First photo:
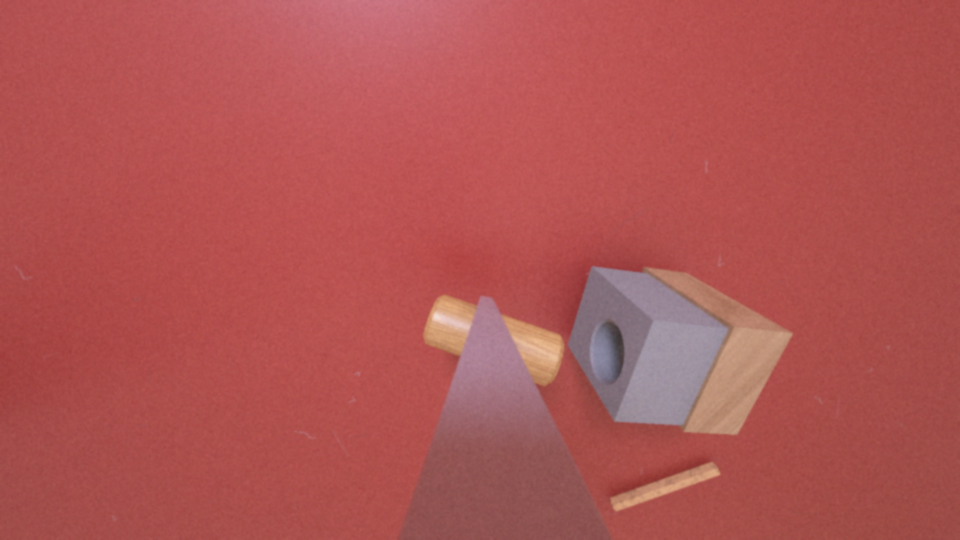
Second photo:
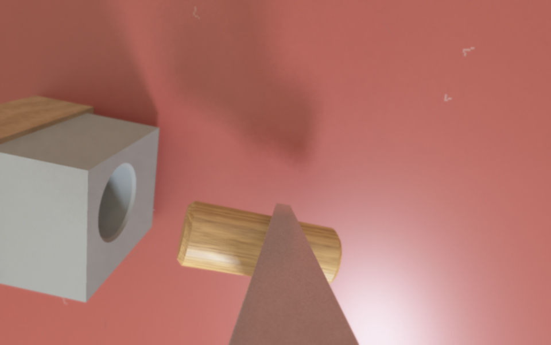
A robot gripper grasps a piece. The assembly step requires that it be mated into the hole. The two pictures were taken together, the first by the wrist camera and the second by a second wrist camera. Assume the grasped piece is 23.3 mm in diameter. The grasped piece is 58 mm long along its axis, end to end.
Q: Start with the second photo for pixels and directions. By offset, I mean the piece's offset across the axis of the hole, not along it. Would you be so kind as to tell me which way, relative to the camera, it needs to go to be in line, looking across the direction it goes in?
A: Away from the camera
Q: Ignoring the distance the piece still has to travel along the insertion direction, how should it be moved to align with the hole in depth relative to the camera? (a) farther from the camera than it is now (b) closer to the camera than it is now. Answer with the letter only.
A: a
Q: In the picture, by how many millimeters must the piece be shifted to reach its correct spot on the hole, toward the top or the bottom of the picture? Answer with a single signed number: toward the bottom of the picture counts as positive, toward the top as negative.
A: -6 mm
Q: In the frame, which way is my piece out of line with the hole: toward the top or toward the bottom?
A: bottom
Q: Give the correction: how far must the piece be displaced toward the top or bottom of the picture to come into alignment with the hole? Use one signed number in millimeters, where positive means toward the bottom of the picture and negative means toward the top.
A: -6 mm
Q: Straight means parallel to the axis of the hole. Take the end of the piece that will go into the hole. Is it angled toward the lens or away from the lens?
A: Toward the lens
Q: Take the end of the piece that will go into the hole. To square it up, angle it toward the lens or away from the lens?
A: Away from the lens
